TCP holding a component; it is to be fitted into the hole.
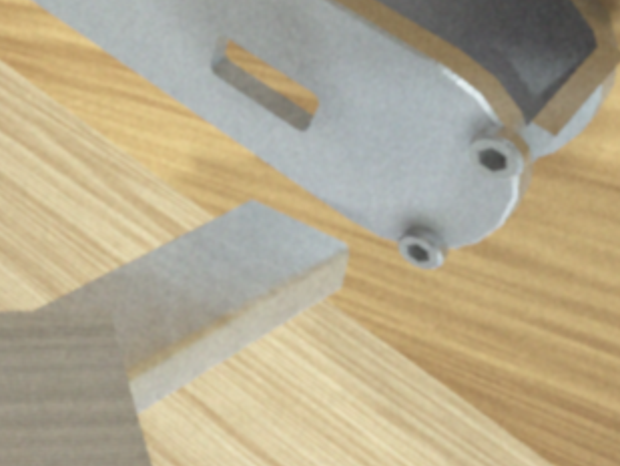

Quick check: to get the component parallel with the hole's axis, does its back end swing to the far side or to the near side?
far side

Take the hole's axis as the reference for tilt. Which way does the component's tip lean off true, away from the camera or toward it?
Away

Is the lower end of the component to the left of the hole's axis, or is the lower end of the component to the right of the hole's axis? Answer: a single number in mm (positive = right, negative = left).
18.2

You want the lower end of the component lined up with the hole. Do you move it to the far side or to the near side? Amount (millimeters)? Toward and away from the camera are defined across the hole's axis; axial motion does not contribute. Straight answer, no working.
near side, 3.5 mm

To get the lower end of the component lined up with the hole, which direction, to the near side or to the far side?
near side

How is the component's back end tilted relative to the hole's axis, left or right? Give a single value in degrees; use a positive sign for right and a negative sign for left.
-13.5

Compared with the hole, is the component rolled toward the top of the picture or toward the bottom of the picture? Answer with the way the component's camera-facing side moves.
up

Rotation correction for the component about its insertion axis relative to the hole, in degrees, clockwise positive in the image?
+21.1
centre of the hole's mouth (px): [262, 84]
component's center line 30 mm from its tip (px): [131, 334]
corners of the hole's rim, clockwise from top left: [218, 32], [321, 98], [305, 135], [208, 70]
